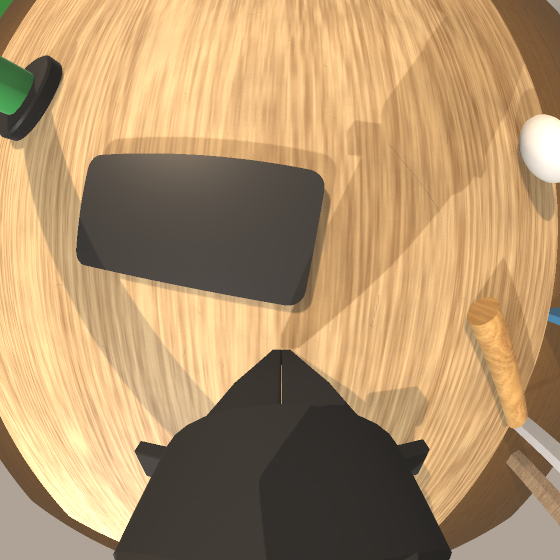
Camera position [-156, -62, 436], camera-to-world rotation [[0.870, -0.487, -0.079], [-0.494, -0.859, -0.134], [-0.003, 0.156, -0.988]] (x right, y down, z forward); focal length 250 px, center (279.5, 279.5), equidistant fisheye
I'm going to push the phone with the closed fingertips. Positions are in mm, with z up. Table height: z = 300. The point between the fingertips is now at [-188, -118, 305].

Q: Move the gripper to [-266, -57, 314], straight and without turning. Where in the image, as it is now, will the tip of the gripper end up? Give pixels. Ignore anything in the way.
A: [119, 330]

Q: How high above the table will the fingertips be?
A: 14 mm

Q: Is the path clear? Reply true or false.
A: true
